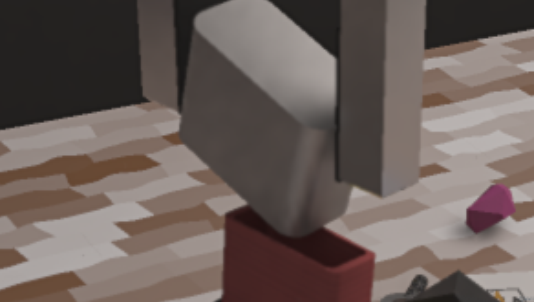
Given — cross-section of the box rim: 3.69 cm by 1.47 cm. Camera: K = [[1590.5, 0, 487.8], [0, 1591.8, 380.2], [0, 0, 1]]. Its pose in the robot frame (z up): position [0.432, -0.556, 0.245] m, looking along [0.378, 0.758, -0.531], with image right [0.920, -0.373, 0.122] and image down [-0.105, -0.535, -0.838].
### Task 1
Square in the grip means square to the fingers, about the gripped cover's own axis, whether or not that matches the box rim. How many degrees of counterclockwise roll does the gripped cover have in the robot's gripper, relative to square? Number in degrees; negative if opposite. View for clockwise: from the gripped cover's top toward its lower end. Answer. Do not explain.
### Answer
-2

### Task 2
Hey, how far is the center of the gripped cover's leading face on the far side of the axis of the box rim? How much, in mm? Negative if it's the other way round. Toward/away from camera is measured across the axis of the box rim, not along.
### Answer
16.9

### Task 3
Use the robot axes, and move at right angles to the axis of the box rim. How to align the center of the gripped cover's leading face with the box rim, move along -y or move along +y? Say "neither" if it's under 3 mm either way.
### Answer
-y

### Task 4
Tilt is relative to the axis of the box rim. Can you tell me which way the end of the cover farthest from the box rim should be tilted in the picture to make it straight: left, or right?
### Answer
Left

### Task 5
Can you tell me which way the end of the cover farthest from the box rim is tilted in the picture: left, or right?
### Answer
Right

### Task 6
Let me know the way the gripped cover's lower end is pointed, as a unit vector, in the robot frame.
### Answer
[-0.02, 0.33, -0.94]

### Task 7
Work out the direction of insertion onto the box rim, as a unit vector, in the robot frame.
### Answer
[0.00, 0.00, -1.00]

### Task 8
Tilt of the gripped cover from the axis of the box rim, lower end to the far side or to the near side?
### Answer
Far side

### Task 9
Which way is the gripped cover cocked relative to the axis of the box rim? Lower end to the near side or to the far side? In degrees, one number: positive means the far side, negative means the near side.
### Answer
18

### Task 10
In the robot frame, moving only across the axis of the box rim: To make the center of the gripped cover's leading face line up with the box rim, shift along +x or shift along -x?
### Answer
+x

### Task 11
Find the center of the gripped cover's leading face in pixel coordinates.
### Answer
[262, 170]

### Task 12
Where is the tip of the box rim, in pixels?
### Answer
[299, 234]

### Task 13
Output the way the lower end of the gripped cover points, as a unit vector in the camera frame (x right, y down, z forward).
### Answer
[-0.25, 0.62, 0.74]

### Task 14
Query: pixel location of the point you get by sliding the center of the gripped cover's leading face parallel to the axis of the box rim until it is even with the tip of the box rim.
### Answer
[261, 198]
